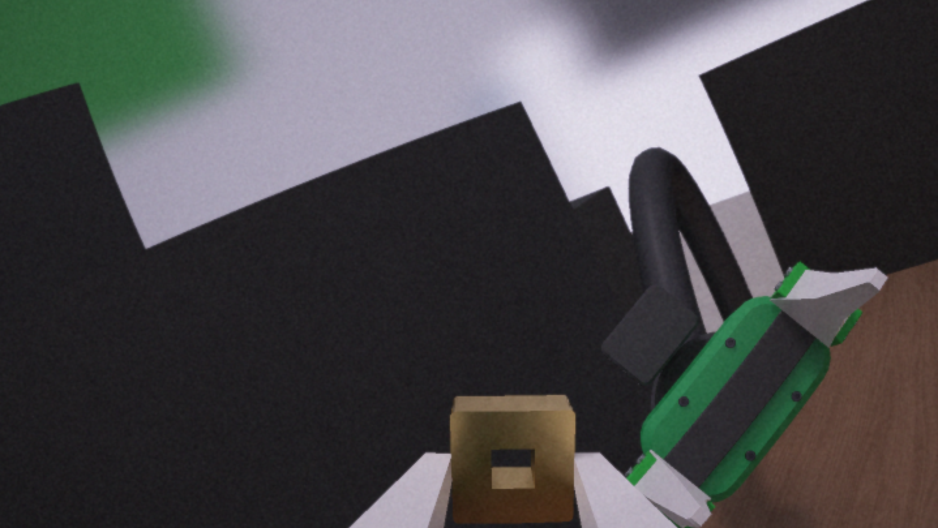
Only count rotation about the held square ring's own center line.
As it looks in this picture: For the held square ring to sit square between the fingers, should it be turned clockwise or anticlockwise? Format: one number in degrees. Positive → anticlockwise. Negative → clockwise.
0
